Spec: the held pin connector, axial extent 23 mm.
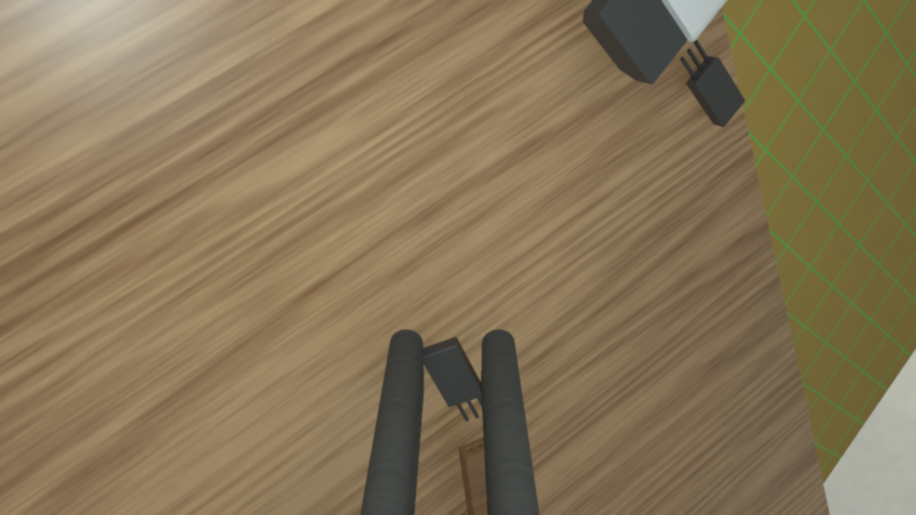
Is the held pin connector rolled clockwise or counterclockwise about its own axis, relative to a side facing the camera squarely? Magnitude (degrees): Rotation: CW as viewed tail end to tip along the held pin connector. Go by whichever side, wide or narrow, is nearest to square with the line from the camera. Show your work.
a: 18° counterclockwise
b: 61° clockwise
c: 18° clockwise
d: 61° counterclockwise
Across its tip, its midline runs from (465, 420) to (488, 413)
Square to the camera, that would run from (466, 423) to (488, 410)
So it's rolled about 18° clockwise
Answer: c
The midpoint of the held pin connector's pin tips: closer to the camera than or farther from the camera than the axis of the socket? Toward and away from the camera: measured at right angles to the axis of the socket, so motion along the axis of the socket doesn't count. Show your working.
Tip at (477, 417), socket at (479, 445)
Gap along the axis ≈ 7.9 mm
Pushed straight in, it lands at (480, 443)
Its miss has a component of 1.8 px farther from the camera
Scale that way ≈ 2.83 px/mm
Offset = 1.8 / 2.83 = 0.6 mm
Answer: Farther
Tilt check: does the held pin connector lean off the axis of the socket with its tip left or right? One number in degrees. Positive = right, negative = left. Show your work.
Tip at (477, 417)
20 mm back along its center line: (443, 357)
If it were straight, that would be at (468, 345)
The difference has a component of 25.6 px left
At about 4.51 px/mm, that's 25.6 / 4.51 = 5.7 mm
Its tail end leans asin(5.7 / 20) = 17° that way, so its tip points right
Answer: 17
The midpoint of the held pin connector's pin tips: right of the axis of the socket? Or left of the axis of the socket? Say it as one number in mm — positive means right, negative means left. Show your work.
Tip at (477, 417), socket at (479, 445)
Gap along the axis ≈ 7.9 mm
Pushed straight in, it lands at (480, 443)
Its miss has a component of 2.0 px right
Scale that way ≈ 4.18 px/mm
Offset = 2.0 / 4.18 = 0.5 mm
Answer: 0.5
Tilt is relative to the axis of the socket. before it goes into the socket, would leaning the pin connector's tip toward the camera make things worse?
no
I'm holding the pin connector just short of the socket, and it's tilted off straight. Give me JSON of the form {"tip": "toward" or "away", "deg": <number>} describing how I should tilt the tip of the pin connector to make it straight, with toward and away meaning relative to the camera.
{"tip": "toward", "deg": 5}
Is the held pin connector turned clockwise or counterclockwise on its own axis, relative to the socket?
Clockwise
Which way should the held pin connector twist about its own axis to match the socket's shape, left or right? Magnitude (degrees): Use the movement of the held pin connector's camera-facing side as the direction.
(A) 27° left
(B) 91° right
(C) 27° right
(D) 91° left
C
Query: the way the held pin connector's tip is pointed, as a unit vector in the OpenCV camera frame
[0.38, 0.78, 0.50]
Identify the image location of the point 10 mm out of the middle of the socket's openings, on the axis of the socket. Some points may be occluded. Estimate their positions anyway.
(474, 412)
